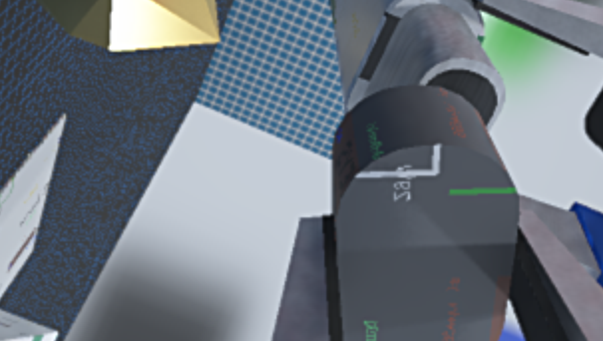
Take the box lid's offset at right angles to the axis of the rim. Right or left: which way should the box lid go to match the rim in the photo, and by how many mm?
Right, 6 mm

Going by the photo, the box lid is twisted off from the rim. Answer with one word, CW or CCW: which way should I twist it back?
CW

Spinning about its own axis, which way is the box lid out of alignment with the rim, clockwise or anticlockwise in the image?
It's out anticlockwise.

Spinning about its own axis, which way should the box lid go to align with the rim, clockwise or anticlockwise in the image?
It should go clockwise.
